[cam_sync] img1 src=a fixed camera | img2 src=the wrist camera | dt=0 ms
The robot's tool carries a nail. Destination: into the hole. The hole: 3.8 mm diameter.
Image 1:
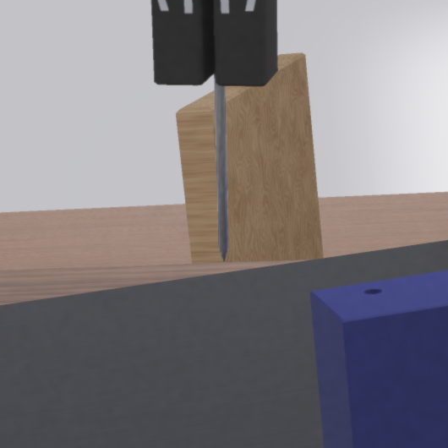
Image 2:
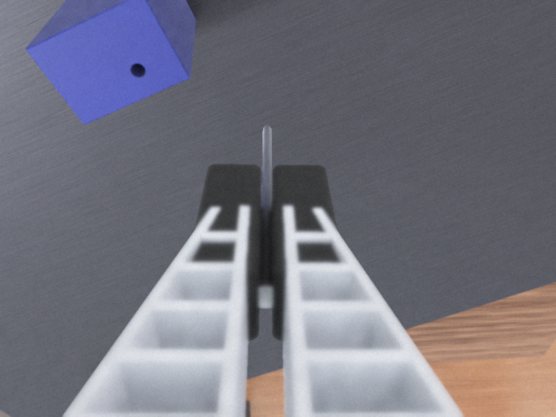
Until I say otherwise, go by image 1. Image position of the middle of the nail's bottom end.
(223, 261)

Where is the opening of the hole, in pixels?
(373, 291)

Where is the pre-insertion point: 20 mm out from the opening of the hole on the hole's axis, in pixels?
(365, 193)

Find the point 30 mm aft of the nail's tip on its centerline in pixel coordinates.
(220, 125)

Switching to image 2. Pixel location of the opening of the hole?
(138, 70)

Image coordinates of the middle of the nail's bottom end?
(267, 124)

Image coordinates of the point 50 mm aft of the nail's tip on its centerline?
(266, 236)

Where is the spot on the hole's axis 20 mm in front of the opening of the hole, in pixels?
(127, 106)

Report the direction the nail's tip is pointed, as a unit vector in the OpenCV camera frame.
[-0.01, -0.57, 0.82]

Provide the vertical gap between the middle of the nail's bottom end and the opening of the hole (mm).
3.9 mm

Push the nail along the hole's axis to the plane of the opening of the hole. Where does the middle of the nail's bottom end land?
(266, 117)

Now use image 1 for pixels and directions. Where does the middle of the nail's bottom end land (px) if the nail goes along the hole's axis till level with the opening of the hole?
(225, 279)

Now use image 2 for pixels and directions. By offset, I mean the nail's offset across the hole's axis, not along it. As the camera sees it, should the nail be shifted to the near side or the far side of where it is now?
the near side

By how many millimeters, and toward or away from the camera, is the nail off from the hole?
11.3 mm away from the camera.

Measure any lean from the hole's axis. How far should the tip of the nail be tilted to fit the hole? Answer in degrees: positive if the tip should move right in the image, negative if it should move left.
-6°

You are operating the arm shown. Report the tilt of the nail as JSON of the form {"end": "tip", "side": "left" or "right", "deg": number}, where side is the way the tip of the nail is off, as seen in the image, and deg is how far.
{"end": "tip", "side": "right", "deg": 6}

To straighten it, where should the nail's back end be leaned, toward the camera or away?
It should be leaned away from the camera.

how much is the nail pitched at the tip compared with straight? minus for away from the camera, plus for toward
-3°

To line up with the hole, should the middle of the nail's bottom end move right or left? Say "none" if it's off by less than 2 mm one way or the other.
Left

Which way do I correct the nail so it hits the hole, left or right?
left

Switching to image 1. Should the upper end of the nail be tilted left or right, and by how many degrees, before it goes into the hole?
Left, 5 degrees
